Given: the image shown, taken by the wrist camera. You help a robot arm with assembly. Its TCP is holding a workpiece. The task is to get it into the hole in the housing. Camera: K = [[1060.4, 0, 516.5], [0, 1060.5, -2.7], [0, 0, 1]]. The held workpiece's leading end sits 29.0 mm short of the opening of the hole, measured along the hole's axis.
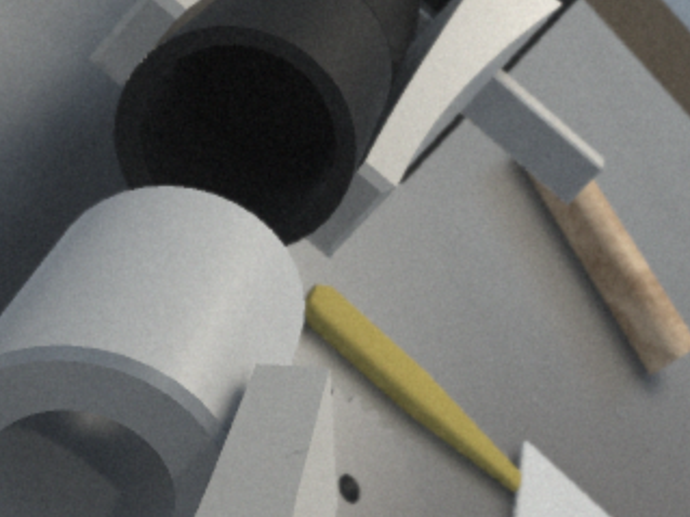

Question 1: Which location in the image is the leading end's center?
(177, 300)
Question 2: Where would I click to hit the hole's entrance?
(234, 143)
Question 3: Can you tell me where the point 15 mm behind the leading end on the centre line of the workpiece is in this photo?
(104, 437)
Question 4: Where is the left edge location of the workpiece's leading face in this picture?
(50, 300)
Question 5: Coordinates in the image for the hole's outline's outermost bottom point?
(241, 234)
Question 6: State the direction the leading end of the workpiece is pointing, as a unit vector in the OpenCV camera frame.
[0.00, -0.30, 0.95]
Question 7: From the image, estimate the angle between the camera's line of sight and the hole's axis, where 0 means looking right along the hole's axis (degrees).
26.9°
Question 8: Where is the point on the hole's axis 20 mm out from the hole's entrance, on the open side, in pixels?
(168, 231)
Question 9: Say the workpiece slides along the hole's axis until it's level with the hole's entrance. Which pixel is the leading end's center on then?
(271, 154)
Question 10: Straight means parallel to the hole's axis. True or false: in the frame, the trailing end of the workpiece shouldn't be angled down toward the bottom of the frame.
True
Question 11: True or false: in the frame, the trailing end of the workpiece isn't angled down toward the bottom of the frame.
False
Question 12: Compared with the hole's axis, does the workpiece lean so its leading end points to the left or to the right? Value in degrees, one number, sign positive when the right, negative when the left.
-1.5
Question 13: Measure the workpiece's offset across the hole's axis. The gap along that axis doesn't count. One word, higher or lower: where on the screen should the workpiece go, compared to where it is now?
higher
